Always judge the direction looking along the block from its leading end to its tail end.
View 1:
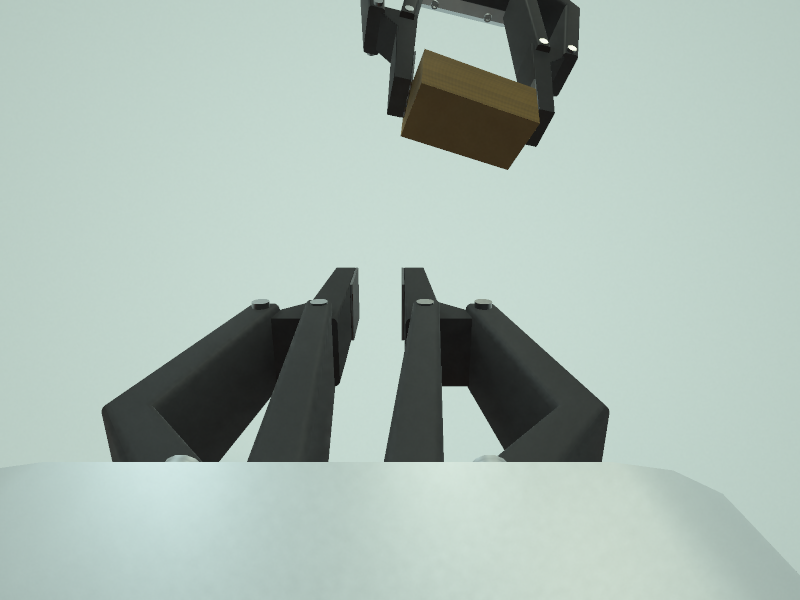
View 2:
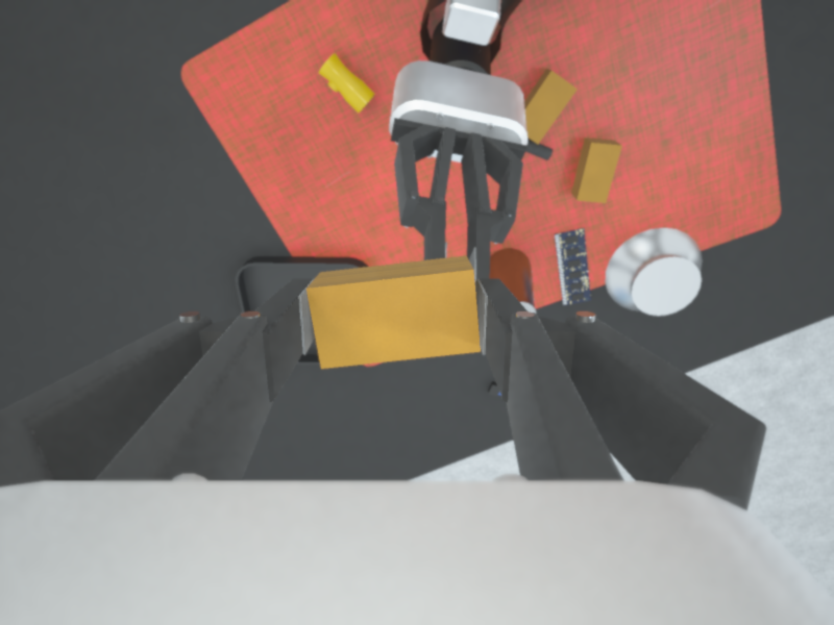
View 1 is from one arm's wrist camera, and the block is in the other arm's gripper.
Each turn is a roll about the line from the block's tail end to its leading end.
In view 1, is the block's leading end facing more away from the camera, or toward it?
Toward

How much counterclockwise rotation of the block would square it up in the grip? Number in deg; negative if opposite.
+7

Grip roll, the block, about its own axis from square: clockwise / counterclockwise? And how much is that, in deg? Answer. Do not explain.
7° clockwise
